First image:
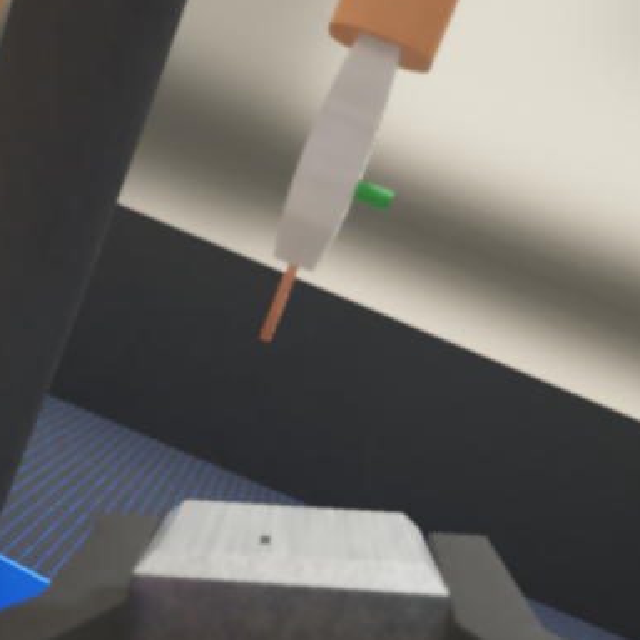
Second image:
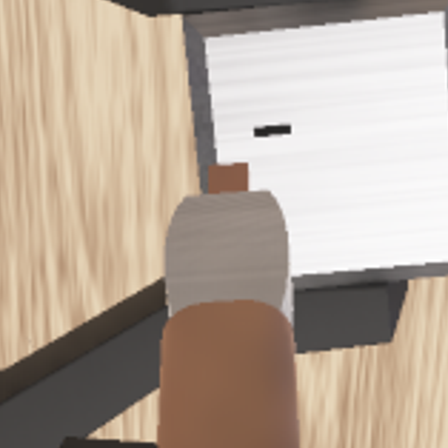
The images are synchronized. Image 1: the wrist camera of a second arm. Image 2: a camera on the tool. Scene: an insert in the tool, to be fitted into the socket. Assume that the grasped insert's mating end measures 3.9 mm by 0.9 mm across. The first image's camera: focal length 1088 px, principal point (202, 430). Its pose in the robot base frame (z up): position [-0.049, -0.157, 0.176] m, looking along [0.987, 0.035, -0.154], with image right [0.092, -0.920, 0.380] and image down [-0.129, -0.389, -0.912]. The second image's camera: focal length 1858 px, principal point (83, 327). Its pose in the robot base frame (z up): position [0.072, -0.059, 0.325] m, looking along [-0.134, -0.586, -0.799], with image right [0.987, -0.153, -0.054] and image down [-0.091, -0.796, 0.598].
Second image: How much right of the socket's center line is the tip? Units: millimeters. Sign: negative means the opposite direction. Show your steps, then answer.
Tip at (228, 167), socket at (272, 130)
Gap along the axis ≈ 22.0 mm
Pushed straight in, it lands at (234, 125)
Its miss has a component of 38.1 px left
Scale that way ≈ 9.21 px/mm
Offset = 38.1 / 9.21 = 4.1 mm
Answer: -4.1
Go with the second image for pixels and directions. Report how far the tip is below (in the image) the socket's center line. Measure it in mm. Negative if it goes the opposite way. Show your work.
Tip at (228, 167), socket at (272, 130)
Gap along the axis ≈ 22.0 mm
Pushed straight in, it lands at (234, 125)
Its miss has a component of 4.9 px up in the image
Scale that way ≈ 9.06 px/mm
Offset = 4.9 / 9.06 = 0.5 mm
Answer: -0.5
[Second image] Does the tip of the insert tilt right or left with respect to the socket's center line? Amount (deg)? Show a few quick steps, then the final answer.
Tip at (228, 167)
30 mm back along its center line: (228, 348)
If it were straight, that would be at (218, 244)
The difference has a component of 12.2 px right
At about 11.99 px/mm, that's 12.2 / 11.99 = 1.0 mm
Its rear end leans asin(1.0 / 30) = 2° that way, so its tip points left
Answer: 2° left
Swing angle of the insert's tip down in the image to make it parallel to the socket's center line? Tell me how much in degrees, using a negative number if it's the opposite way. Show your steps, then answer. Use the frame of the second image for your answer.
Tip at (228, 167)
30 mm back along its center line: (228, 348)
If it were straight, that would be at (218, 244)
The difference has a component of 109.7 px down in the image
At about 11.49 px/mm, that's 109.7 / 11.49 = 9.5 mm
Its rear end leans asin(9.5 / 30) = 18° that way, so its tip points up in the image
Answer: 18
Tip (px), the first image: (264, 339)
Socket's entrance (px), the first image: (265, 539)
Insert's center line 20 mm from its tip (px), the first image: (338, 152)
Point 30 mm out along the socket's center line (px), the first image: (280, 261)
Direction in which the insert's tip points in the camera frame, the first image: [-0.36, 0.92, 0.16]
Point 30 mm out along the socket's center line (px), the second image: (270, 192)
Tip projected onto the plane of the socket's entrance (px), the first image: (253, 547)
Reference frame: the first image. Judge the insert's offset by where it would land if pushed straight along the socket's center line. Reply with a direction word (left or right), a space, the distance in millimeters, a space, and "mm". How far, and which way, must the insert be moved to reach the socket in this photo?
right 1.2 mm
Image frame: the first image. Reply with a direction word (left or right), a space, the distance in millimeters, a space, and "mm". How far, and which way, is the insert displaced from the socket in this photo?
left 1.2 mm
